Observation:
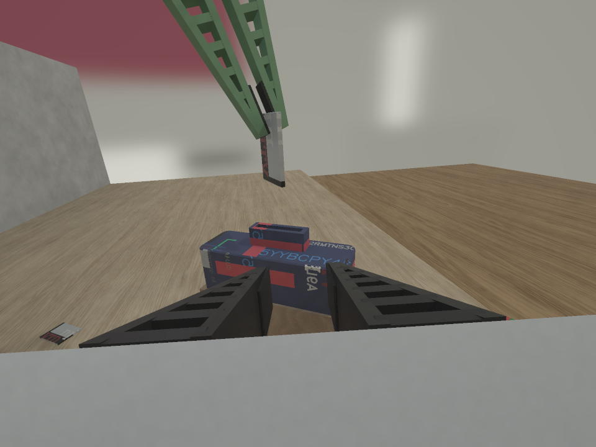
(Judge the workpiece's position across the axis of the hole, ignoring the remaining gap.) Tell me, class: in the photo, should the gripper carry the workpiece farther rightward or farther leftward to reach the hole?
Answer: It should carry it farther rightward.
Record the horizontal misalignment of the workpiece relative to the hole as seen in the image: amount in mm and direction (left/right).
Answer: 1 mm left
